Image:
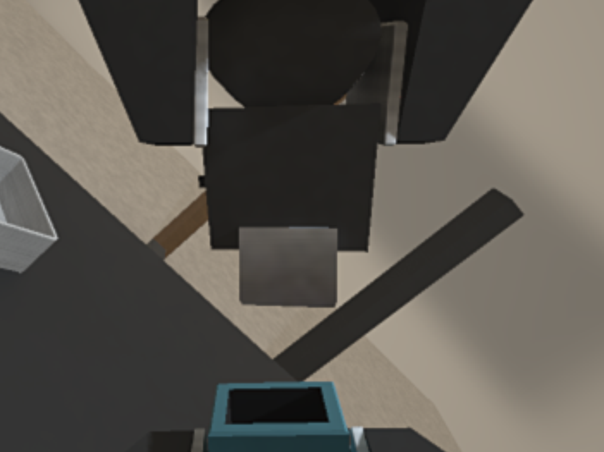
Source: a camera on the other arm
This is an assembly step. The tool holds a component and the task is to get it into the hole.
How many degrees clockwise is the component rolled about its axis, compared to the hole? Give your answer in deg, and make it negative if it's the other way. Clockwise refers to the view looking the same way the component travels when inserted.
+3.7

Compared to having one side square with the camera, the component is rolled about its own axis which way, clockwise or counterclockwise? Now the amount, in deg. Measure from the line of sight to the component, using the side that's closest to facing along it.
clockwise, 0.8°

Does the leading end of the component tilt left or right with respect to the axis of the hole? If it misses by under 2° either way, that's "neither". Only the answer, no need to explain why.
left

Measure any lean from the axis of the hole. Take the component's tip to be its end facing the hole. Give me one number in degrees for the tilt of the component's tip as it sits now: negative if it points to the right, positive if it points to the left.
+3.2°

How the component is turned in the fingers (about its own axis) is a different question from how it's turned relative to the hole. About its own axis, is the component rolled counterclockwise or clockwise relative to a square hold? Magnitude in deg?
clockwise, 17.2°

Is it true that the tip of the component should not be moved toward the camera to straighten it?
Yes

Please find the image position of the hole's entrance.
x=275, y=404

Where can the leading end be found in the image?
x=287, y=298

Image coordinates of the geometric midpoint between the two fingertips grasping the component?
x=282, y=139

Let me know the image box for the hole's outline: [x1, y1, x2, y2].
[224, 386, 329, 424]

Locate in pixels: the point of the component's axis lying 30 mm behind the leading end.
x=287, y=75

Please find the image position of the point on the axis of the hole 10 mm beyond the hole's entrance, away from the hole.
x=271, y=336

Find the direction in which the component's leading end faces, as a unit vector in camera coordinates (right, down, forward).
[0.01, 1.00, 0.07]

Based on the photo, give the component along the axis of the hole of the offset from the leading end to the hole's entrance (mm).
15.5 mm

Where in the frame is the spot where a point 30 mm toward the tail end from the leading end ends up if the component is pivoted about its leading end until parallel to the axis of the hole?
x=275, y=74

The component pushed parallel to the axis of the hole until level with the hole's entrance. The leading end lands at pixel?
x=294, y=405
